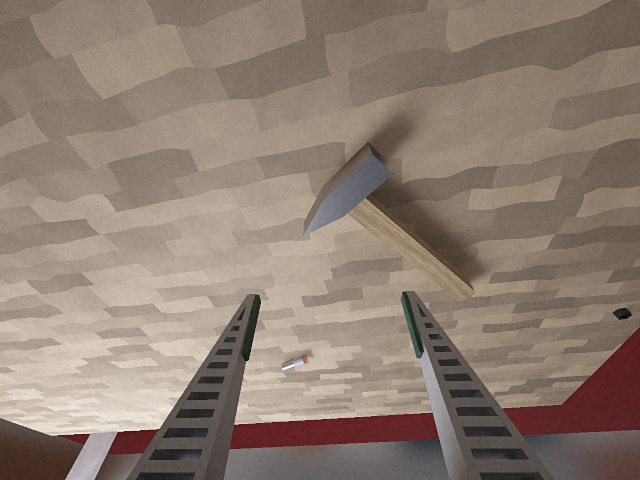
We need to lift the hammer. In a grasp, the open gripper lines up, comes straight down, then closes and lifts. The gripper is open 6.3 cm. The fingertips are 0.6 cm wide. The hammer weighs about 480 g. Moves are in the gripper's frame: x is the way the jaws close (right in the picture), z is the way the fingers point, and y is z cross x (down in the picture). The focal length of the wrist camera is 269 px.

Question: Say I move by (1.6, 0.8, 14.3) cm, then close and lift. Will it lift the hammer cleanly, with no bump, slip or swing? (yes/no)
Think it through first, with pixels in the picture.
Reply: Open fingertips: (308, 171) and (381, 168)
Their height above the table: 1.4 cm
Way in: a finger hits the hammer at (385, 172).
Answer: no

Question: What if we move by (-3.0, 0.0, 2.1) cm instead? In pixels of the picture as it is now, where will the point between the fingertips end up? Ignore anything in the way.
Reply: (271, 264)

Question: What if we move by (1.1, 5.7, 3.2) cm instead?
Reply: (346, 311)

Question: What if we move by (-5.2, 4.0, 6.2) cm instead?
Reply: (257, 264)

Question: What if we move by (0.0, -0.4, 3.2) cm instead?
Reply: (328, 243)

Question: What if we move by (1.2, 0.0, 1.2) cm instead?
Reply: (353, 275)

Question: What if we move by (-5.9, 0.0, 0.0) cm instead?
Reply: (200, 299)

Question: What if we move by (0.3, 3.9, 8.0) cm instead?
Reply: (332, 244)

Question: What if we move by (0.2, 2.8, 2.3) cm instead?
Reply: (333, 294)
